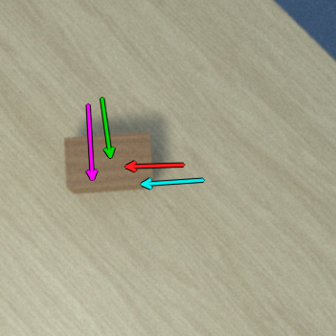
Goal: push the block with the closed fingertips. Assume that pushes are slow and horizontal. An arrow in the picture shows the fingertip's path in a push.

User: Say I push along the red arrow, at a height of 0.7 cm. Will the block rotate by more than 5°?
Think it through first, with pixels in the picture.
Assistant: The push goes from (182, 164) to (127, 166).
In the picture, it goes mostly left.
The center of mass is at (110, 164).
The push's line passes through the center of mass.
Pushing left, through the center of mass, slides it with almost no turn.
Answer: No
